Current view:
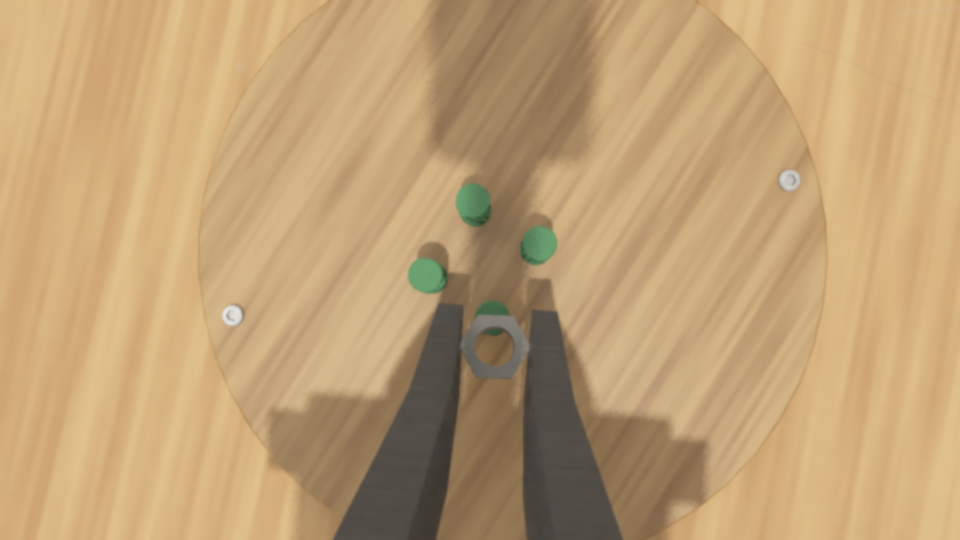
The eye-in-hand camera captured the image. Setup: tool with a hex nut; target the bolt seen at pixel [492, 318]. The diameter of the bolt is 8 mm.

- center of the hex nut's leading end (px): (493, 348)
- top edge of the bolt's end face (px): (492, 300)
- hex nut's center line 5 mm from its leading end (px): (494, 346)
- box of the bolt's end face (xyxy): [474, 301, 509, 335]
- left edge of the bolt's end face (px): (474, 318)
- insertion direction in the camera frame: [0.02, 0.05, 1.00]
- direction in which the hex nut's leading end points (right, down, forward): [-0.01, 0.17, 0.99]
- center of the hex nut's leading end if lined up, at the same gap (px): (492, 318)
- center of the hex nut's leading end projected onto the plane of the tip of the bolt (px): (494, 347)
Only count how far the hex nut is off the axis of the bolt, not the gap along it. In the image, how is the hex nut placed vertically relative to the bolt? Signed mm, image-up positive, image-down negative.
-6.4 mm
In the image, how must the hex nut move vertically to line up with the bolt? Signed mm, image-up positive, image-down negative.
+6.4 mm
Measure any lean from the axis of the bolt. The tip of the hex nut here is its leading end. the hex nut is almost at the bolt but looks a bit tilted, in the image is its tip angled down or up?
its tip is angled down.
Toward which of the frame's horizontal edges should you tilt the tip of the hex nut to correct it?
Toward the top edge
